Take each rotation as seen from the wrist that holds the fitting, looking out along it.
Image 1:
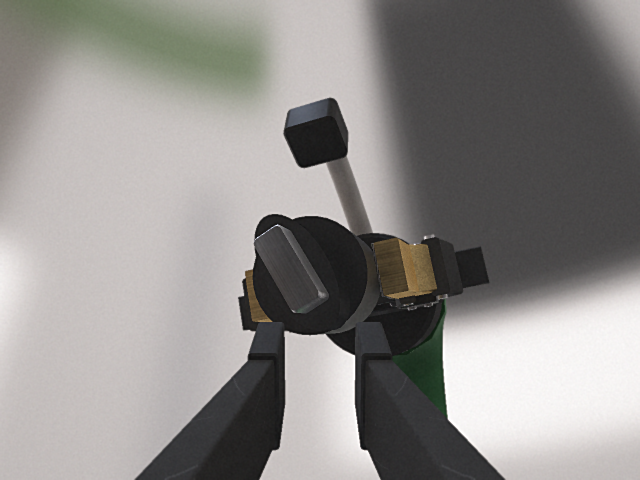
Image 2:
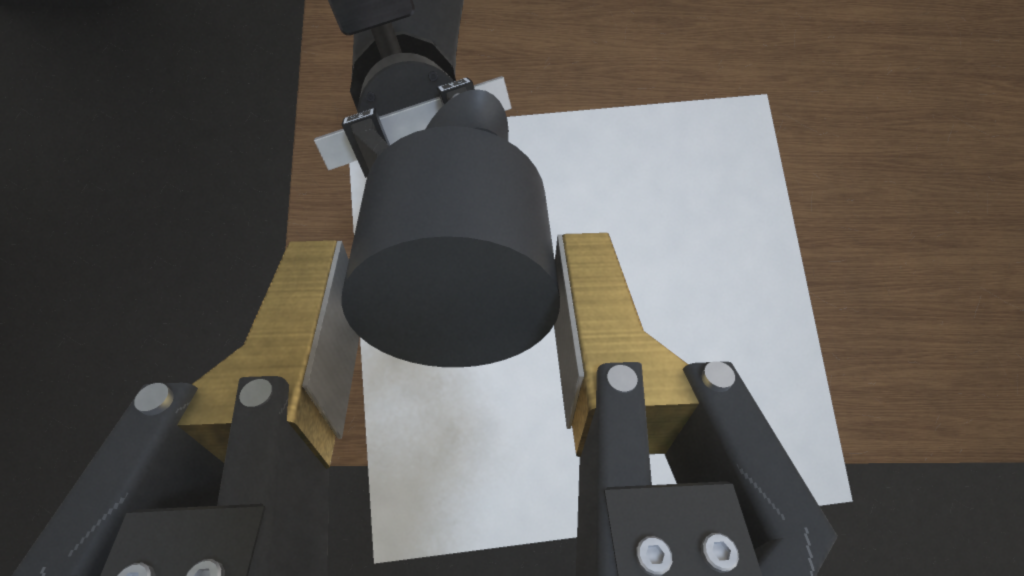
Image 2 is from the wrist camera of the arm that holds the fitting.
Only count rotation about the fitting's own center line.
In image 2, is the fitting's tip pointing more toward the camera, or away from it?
Away

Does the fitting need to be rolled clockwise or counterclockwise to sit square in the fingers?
Counterclockwise

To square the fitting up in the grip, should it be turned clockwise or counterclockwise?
Counterclockwise
